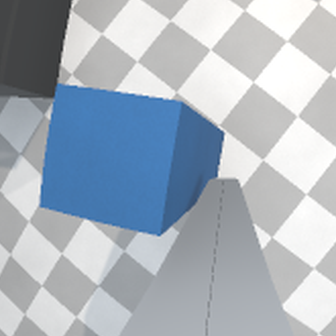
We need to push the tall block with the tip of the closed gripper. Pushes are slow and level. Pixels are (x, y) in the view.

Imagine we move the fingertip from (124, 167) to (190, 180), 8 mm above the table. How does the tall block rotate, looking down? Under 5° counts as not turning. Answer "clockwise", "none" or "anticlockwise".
anticlockwise
